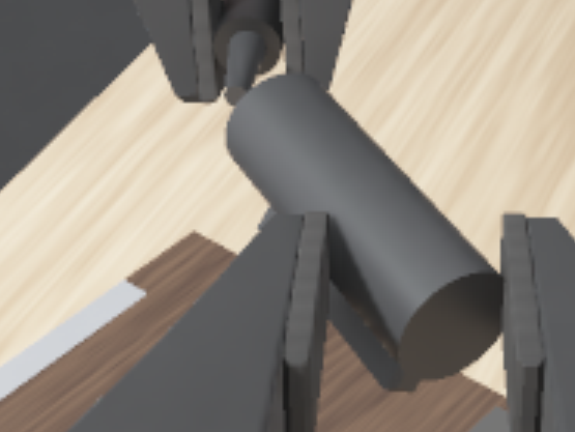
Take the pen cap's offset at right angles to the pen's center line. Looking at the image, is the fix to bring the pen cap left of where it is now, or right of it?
The fix is to bring it left.

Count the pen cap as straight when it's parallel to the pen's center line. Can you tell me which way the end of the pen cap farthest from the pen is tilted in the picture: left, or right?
Right

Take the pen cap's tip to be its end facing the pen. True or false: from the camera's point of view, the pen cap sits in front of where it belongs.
True

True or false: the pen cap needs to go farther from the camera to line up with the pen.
True

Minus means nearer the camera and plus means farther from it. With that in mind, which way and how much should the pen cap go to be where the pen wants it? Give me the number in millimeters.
+2.8 mm
